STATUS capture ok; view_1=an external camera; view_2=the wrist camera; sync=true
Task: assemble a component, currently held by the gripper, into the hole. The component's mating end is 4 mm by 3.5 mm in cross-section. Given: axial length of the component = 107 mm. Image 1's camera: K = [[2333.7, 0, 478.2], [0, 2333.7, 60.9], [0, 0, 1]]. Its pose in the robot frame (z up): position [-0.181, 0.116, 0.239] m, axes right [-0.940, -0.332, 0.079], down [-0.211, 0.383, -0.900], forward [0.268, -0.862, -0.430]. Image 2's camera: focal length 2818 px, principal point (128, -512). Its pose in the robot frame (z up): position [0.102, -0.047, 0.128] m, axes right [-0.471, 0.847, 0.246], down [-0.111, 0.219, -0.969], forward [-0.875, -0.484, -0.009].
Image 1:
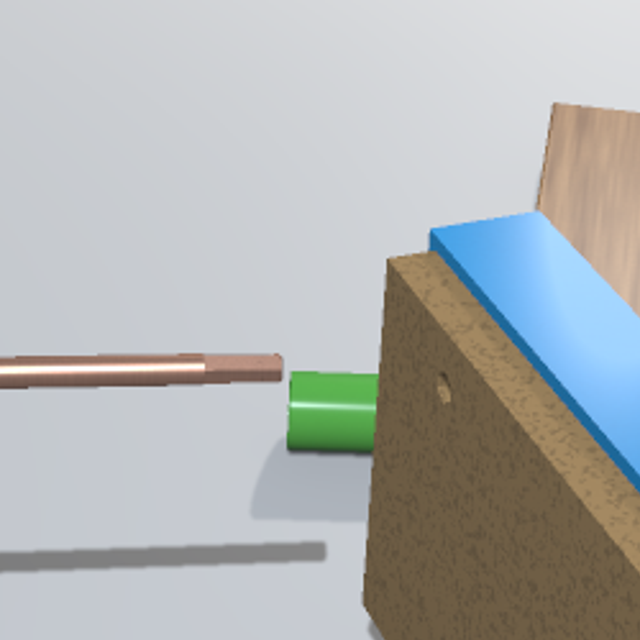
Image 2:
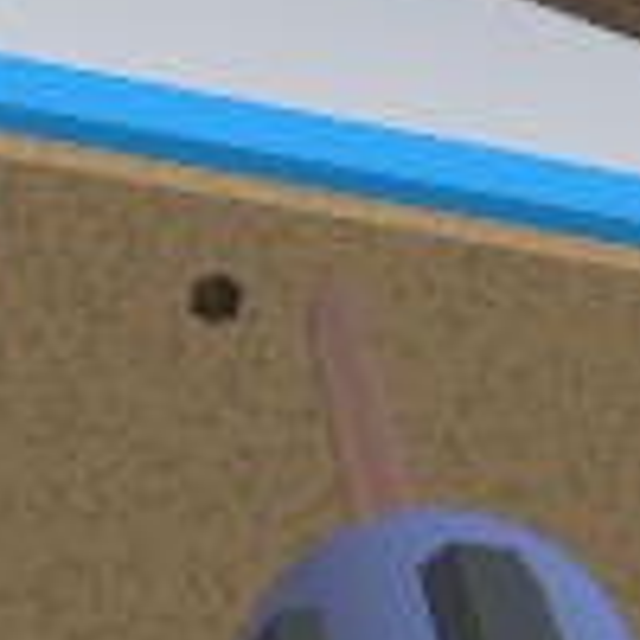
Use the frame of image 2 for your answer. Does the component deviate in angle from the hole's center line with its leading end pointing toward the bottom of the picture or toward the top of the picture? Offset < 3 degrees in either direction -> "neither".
down

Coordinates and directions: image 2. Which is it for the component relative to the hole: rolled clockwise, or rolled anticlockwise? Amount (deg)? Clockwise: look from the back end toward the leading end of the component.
Can't tell exactly from this view: probably between 16 degrees clockwise and 14 degrees anticlockwise. A closer look or another angle would help.

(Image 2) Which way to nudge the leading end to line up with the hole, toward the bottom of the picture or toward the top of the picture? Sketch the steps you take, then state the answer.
Leading end at (331, 311), hole at (215, 300)
Gap along the axis ≈ 23.3 mm
Pushed straight in, it lands at (233, 205)
Its miss has a component of 93.3 px toward the top of the picture
Scale that way ≈ 12.43 px/mm
Offset = 93.3 / 12.43 = 7.5 mm
So: down

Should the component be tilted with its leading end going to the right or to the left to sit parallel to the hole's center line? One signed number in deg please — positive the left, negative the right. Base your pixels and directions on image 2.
15
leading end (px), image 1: (281, 368)
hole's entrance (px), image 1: (444, 388)
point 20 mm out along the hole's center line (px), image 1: (304, 415)
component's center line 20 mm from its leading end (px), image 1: (123, 370)
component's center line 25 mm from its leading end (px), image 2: (360, 430)
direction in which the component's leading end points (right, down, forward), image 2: [0.00, 0.00, 1.00]
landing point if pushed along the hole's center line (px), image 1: (447, 337)
